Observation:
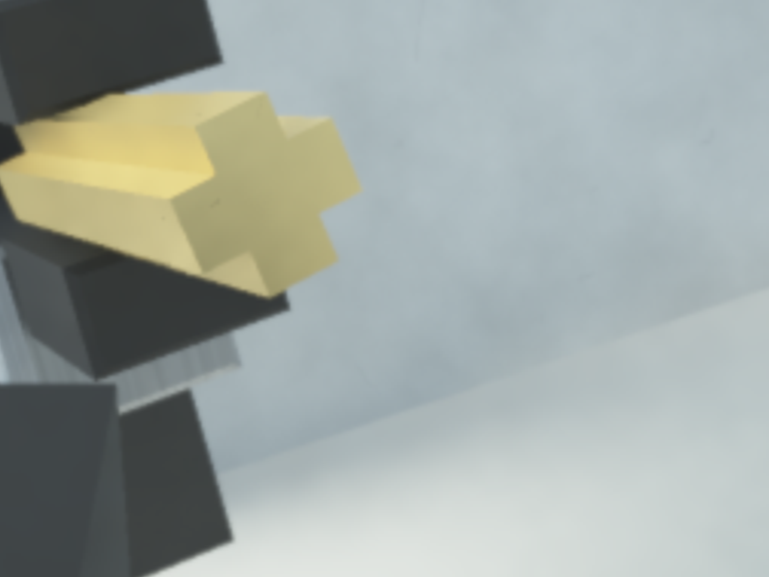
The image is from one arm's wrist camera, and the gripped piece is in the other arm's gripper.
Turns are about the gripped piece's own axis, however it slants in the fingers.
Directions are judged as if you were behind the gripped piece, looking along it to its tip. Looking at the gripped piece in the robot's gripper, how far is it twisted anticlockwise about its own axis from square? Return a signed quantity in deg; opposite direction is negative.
-8.1

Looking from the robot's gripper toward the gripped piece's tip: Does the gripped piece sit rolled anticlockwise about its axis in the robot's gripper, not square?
no

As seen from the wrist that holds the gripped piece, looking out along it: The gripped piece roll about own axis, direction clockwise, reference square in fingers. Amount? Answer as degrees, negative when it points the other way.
8.1

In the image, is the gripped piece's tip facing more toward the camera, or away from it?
toward
